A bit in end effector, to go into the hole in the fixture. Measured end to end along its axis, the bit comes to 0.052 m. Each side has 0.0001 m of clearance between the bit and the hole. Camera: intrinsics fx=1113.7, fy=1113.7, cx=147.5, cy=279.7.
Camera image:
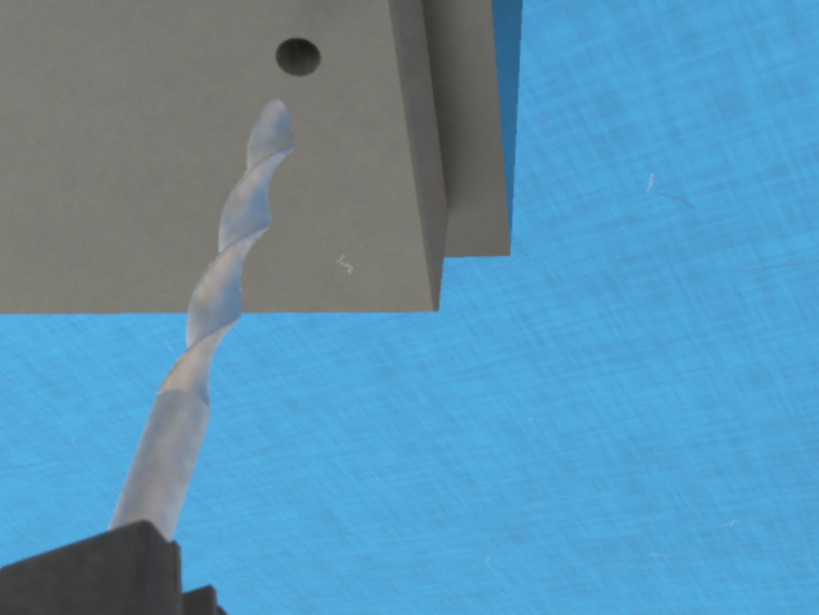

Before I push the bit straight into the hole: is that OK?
Yes. It's lined up and straight, so push it straight in.
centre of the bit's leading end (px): (280, 116)
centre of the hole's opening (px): (298, 57)
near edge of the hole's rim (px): (303, 38)
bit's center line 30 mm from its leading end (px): (177, 422)
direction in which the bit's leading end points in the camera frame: [0.28, -0.70, 0.65]
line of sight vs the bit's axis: 39°
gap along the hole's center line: 8.0 mm
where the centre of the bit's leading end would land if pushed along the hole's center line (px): (297, 57)
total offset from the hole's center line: 0.1 mm
